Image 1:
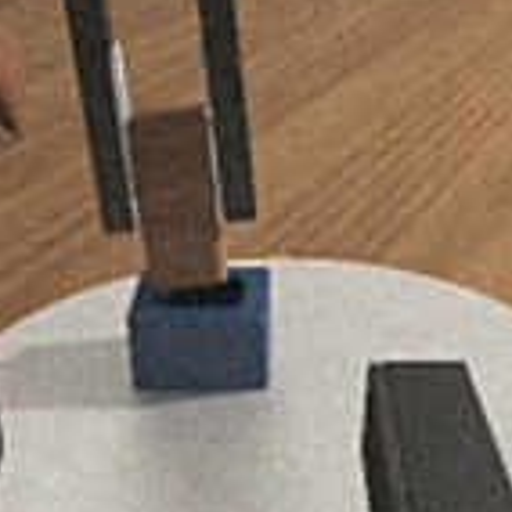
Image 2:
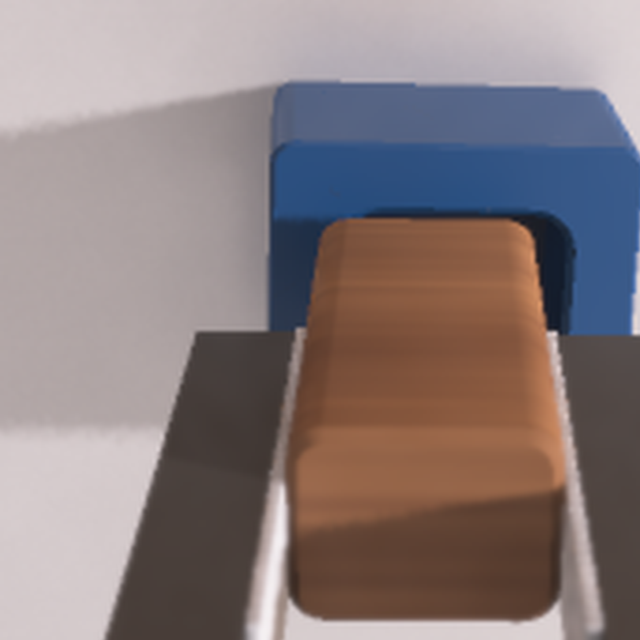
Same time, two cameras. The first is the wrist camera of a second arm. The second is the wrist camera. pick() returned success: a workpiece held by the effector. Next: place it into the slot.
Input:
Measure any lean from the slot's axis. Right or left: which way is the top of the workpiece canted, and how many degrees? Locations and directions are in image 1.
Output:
Left, 4 degrees

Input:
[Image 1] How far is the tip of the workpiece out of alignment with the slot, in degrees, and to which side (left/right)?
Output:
4 degrees, right

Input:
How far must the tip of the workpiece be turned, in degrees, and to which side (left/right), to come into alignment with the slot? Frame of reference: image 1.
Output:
4 degrees, left

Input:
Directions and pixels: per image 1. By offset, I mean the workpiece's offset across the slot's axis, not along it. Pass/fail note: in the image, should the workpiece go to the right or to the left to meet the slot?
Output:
To the right

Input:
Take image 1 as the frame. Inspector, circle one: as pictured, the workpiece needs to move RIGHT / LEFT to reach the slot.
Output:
Right

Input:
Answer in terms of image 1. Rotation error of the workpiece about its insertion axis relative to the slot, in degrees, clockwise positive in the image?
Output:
-2

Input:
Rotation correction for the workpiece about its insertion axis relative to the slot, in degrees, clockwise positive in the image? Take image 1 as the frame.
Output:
+2

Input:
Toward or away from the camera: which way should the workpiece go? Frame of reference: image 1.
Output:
Toward the camera

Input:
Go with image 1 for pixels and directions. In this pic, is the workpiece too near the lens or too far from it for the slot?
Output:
Too far

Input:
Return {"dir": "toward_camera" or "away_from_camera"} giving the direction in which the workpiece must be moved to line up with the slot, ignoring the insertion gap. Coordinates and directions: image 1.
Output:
{"dir": "toward_camera"}
